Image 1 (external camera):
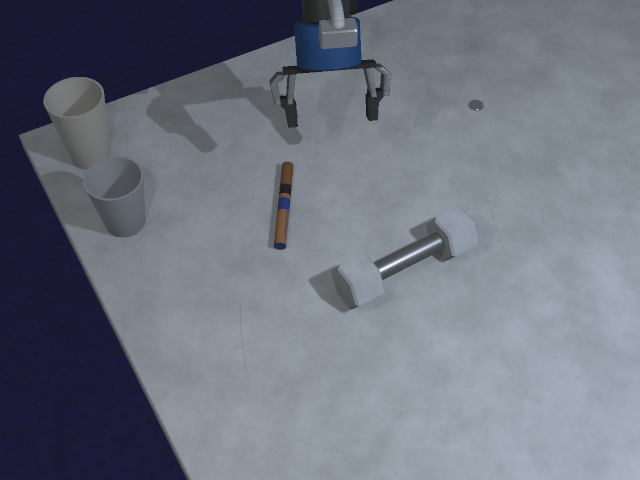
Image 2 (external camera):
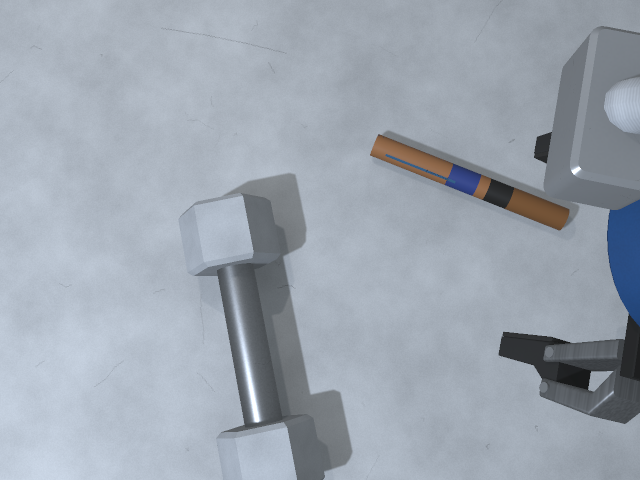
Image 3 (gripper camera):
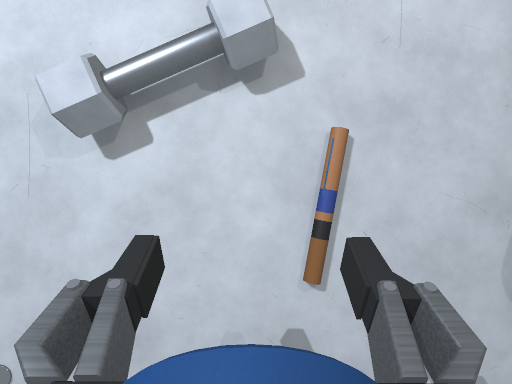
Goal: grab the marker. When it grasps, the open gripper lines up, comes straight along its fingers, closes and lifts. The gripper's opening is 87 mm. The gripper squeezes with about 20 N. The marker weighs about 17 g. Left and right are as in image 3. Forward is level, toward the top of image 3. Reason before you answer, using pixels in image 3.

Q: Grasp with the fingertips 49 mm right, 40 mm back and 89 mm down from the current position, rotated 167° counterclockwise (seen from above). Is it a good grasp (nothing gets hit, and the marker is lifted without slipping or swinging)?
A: Open fingertips: [262, 266] and [370, 292]
Their height above the table: 47 mm
Way in: clear.
Between the pads: nothing. They close 30 mm short of it.
Answer: No.
